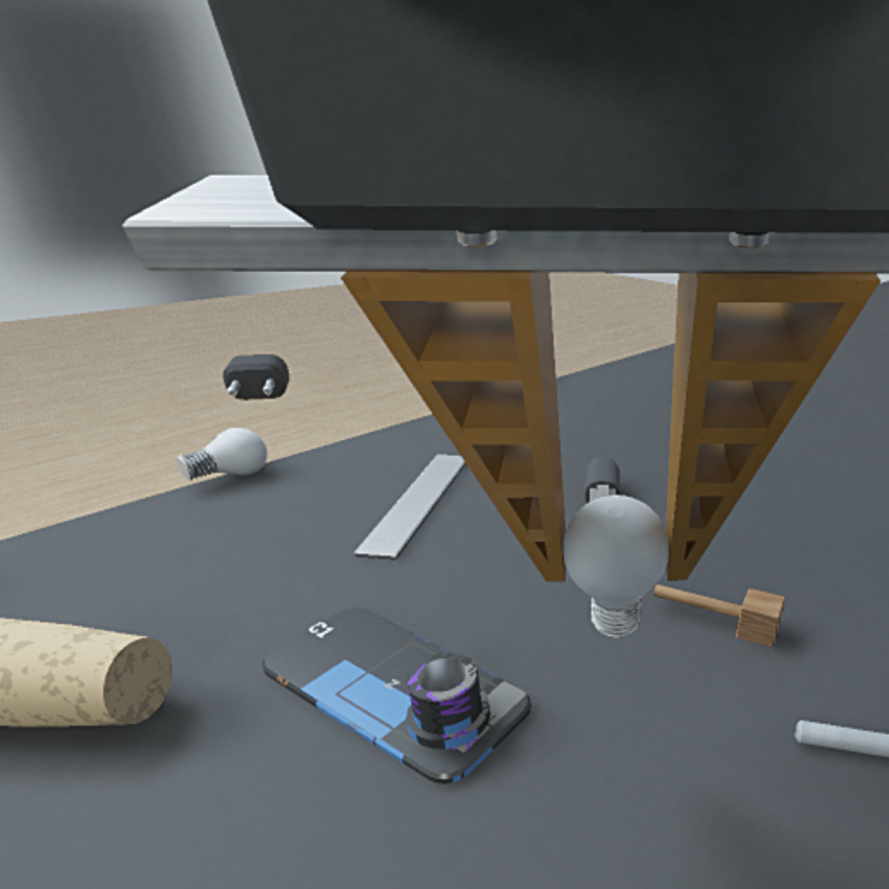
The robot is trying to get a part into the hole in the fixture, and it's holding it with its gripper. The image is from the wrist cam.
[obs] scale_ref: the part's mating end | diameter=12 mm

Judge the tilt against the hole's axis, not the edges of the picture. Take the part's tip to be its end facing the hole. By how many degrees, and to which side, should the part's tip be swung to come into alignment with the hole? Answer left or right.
4.7 degrees, left
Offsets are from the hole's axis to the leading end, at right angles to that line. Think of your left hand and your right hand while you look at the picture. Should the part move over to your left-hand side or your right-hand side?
It should move over to the left-hand side.
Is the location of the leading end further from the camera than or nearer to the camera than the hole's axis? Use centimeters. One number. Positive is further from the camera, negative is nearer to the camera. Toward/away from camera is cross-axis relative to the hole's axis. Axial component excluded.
-1.26
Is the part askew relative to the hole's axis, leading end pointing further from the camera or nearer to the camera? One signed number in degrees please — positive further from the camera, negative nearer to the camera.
16.9
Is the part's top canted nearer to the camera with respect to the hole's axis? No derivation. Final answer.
yes
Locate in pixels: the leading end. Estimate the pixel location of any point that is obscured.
[616, 618]
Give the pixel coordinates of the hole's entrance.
[442, 674]
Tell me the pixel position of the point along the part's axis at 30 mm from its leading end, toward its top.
[616, 535]
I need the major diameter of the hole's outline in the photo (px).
51 px
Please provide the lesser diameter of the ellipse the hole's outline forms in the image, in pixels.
32 px
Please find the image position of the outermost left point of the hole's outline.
[417, 677]
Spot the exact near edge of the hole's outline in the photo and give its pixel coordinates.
[441, 692]
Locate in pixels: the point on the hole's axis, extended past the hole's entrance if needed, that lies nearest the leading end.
[430, 601]
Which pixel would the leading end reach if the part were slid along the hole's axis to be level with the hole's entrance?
[613, 691]
